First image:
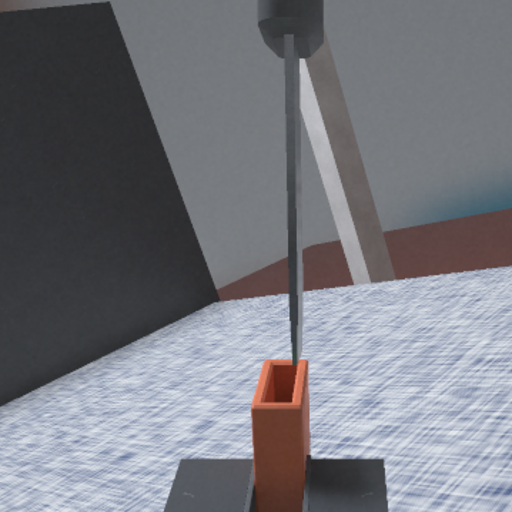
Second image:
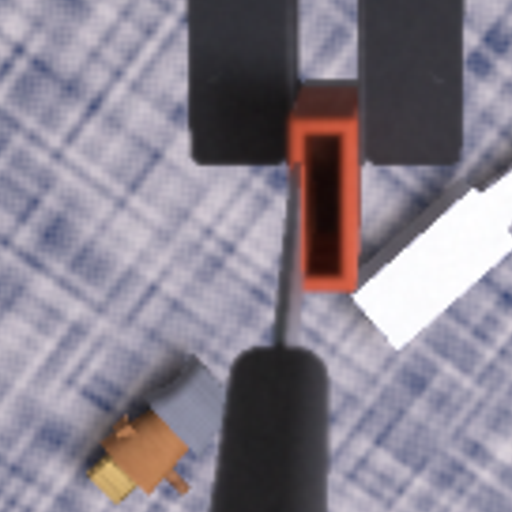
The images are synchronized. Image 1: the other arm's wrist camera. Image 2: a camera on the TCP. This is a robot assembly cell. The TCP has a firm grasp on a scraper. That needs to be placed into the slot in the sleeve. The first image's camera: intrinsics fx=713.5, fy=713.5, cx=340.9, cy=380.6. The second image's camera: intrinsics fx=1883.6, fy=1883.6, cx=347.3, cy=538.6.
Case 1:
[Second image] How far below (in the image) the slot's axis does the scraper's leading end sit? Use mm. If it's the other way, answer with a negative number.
0.0
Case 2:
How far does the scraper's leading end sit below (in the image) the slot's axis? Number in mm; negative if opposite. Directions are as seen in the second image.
0.0
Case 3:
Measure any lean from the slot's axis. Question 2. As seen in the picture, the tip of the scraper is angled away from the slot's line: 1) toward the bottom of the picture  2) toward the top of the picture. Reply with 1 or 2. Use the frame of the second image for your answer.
2
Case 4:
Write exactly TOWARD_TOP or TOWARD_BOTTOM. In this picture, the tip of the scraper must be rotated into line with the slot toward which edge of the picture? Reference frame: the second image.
TOWARD_BOTTOM
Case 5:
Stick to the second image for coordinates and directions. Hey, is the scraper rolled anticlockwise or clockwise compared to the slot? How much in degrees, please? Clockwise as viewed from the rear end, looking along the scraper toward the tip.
0°
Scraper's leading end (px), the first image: (297, 359)
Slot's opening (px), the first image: (281, 380)
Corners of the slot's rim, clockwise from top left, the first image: (273, 362), (297, 362), (291, 401), (263, 401)
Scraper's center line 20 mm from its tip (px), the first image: (295, 228)
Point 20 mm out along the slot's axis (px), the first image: (277, 255)
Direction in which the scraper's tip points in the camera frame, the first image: [0.01, 0.98, 0.17]
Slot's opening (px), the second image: (322, 206)
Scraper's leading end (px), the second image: (298, 212)
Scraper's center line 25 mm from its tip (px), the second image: (289, 309)
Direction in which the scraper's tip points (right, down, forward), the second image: [0.01, -0.54, 0.84]
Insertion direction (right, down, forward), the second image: [0.02, -0.35, 0.94]
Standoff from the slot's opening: 3.6 mm
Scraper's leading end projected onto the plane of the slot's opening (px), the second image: (299, 206)
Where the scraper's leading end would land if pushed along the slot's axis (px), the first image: (298, 380)
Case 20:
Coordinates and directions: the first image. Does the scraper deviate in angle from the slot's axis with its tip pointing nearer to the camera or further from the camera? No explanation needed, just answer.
Nearer
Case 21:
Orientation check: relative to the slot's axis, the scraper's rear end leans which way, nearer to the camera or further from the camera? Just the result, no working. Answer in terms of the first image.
Further
